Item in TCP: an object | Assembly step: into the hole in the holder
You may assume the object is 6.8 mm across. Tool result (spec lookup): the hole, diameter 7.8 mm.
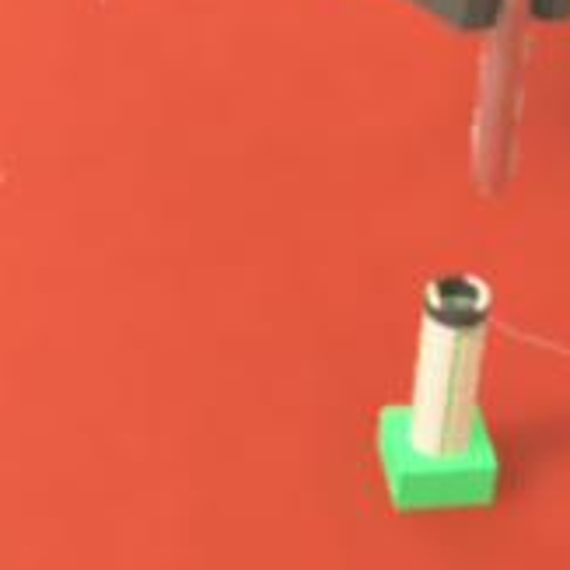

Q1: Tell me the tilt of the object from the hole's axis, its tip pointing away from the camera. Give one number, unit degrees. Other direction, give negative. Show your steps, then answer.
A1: Tip at (489, 189)
30 mm back along its center line: (508, 21)
If it were straight, that would be at (514, 20)
The difference has a component of 2.1 px towards the camera
At about 3.39 px/mm, that's 2.1 / 3.39 = 0.6 mm
Its back end leans asin(0.6 / 30) = 1° that way, so its tip points away from the camera
Answer: 1

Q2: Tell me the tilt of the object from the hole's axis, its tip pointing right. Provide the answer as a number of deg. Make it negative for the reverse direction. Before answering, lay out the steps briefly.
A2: Tip at (489, 189)
30 mm back along its center line: (508, 21)
If it were straight, that would be at (514, 20)
The difference has a component of 6.1 px left
At about 6.75 px/mm, that's 6.1 / 6.75 = 0.9 mm
Its back end leans asin(0.9 / 30) = 2° that way, so its tip points right
Answer: 2

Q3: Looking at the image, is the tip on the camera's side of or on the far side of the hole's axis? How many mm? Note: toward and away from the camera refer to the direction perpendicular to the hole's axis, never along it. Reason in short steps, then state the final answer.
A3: Tip at (489, 189), hole at (458, 292)
Gap along the axis ≈ 24.8 mm
Pushed straight in, it lands at (472, 313)
Its miss has a component of 18.9 px towards the camera
Scale that way ≈ 3.59 px/mm
Offset = 18.9 / 3.59 = 5.3 mm
Answer: camera's side, 5.3 mm
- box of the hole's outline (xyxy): [436, 278, 481, 306]
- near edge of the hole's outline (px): (456, 305)
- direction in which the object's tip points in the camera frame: [-0.03, 0.70, 0.71]
